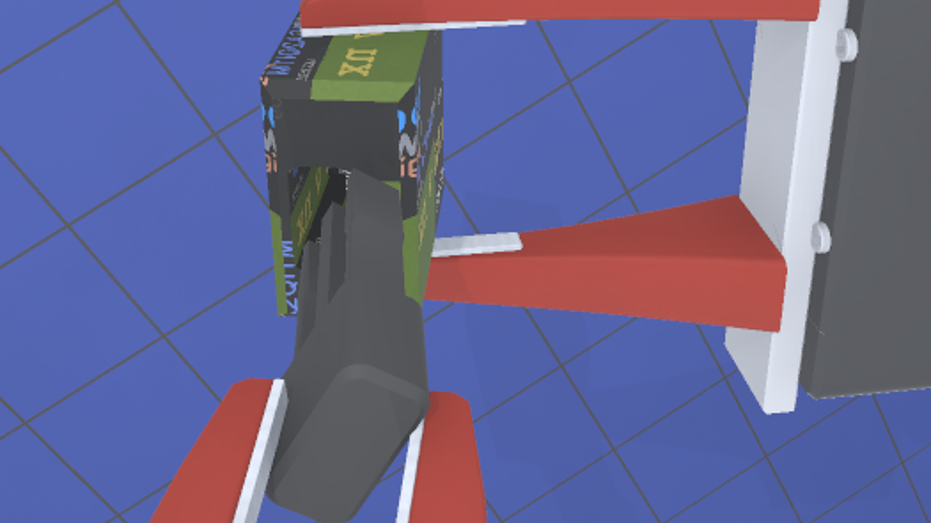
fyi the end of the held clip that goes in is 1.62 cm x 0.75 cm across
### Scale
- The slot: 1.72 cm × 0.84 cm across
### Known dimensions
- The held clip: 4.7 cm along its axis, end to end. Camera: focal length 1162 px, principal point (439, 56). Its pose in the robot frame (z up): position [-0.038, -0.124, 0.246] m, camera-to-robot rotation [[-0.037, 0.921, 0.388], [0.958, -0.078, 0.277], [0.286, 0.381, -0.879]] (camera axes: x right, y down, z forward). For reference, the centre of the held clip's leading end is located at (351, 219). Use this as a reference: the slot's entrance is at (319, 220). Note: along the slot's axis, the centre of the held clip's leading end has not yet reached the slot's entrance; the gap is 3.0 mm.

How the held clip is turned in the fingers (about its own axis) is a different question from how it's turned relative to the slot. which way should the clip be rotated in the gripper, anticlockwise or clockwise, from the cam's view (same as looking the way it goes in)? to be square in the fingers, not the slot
anticlockwise
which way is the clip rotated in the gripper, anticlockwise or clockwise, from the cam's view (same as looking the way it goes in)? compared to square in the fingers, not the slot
clockwise
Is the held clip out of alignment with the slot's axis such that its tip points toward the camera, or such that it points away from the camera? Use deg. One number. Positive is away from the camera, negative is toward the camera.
3
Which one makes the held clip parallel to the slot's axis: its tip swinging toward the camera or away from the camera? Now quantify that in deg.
Toward, 3°
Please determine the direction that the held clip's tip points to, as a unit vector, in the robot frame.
[0.01, 0.23, -0.97]
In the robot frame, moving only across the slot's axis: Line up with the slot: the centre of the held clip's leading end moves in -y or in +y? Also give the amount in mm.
-y, 4.7 mm
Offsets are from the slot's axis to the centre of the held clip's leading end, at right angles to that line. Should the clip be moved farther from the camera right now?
Yes
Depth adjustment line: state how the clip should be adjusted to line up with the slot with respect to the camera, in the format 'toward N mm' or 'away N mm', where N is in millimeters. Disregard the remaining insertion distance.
away 3.6 mm
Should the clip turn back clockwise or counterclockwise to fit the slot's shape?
counterclockwise
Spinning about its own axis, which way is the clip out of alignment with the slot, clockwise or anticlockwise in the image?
It's out clockwise.
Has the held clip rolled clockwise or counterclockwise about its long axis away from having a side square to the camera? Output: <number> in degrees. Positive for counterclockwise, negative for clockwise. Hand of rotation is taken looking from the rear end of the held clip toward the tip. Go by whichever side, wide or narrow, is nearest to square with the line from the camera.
-28
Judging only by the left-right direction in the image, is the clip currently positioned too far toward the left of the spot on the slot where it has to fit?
No
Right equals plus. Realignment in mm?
-4.2 mm
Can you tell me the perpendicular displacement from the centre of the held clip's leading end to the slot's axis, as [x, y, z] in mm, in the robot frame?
[2.3, -4.7, -1.9]
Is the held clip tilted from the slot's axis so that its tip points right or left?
Left
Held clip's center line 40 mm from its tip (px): (347, 409)
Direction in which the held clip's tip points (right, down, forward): [-0.06, -0.38, 0.92]
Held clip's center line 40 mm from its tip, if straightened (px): (291, 408)
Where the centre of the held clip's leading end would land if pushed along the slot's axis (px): (354, 208)
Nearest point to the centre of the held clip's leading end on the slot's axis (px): (315, 231)
